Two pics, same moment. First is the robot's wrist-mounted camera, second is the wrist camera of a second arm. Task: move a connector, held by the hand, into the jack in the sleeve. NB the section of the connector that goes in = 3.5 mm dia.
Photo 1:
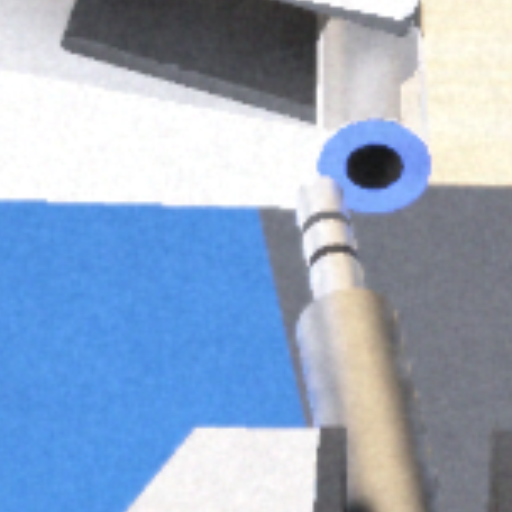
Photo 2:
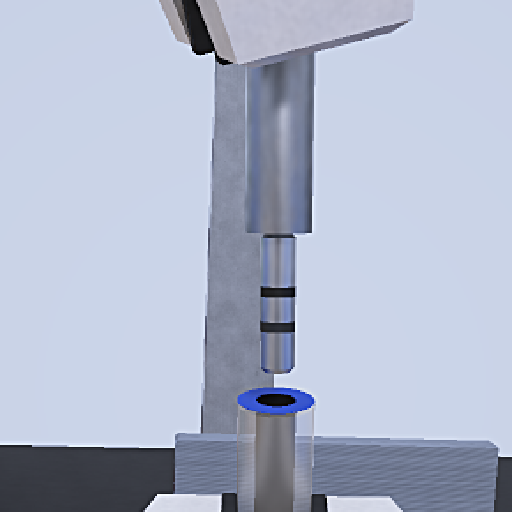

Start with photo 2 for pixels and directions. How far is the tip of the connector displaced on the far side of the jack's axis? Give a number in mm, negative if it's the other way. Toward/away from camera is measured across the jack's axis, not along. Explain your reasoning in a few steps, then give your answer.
Photo 2: tip at x=277, y=372, jack at x=276, y=400
Photo 1: tip at x=317, y=191, jack at x=374, y=166
Let g be the gap along the axis, d the offset away from photo 2's camera, and s the offset to the right in photo 2
s ≈ 0.0 mm
In photo 2 it looks 2.9 mm out along the axis: 0.94 g + 0.33 d = 2.9
In photo 1 it looks -4.0 mm across the axis (right is positive): 0.95 d - 0.32 s = -4.0
Solving: g = 4.6 mm, d = -4.2 mm
Final answer: -4.2
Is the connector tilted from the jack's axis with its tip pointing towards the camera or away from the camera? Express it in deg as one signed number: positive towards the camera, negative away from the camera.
8
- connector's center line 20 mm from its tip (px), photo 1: x=361, y=390
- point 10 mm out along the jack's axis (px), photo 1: x=376, y=254
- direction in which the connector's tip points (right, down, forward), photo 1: [-0.17, -0.64, 0.75]
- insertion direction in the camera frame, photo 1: [-0.03, -0.62, 0.79]
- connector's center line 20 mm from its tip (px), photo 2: x=279, y=170
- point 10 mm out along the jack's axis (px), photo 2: x=277, y=308
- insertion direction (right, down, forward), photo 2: [-0.02, 0.95, 0.32]
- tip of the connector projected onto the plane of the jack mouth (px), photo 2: x=276, y=414
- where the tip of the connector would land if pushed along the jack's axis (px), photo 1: x=317, y=153
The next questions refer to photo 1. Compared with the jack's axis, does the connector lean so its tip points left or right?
left
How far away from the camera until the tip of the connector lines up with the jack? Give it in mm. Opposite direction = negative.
1.2
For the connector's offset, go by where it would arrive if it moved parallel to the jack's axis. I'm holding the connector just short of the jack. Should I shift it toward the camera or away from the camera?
I should shift it away from the camera.
